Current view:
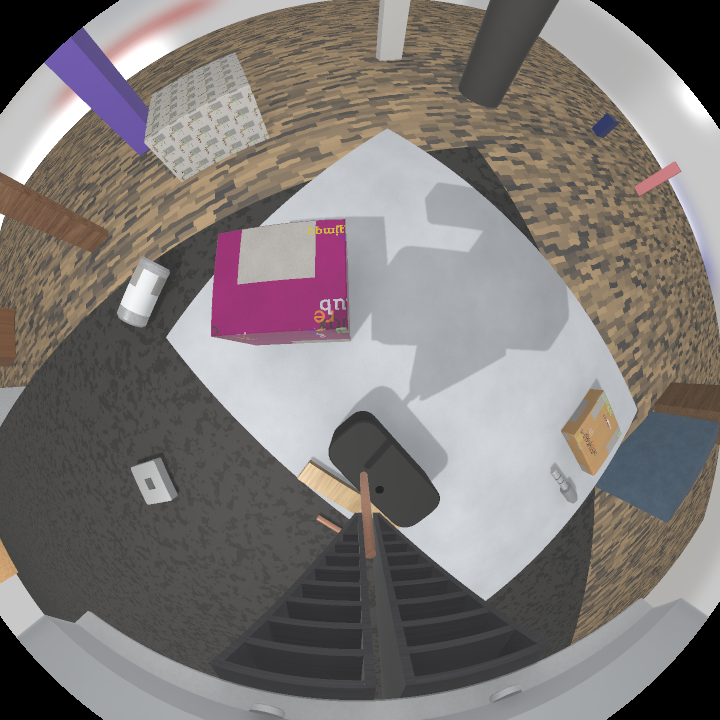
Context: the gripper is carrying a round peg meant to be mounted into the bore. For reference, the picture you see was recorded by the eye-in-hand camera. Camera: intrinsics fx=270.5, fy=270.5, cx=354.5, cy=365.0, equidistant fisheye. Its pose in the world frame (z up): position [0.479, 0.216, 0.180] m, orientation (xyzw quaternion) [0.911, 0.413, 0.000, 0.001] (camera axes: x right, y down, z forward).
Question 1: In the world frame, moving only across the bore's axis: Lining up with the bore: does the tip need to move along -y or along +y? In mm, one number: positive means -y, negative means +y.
1

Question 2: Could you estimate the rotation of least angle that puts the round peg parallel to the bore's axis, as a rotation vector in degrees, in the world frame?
[0, 0, 0]

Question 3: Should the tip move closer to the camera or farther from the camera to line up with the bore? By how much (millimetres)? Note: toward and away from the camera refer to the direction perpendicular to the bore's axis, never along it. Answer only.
14 mm farther

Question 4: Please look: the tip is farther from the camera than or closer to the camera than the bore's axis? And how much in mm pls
14 mm closer

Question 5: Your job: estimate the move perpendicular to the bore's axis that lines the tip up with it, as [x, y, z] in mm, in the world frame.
[15.9, -1.0, 0.0]

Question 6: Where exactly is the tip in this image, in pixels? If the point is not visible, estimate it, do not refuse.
(363, 475)

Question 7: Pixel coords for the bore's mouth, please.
(379, 489)

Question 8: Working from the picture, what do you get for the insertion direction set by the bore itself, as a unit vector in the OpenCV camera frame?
[0.00, 0.00, 1.00]

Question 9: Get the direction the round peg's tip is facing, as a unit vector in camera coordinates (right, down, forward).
[0.00, 0.00, 1.00]

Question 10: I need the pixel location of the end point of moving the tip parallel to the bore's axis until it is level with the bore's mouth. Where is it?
(363, 470)

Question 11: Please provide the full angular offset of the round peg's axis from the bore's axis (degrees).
0
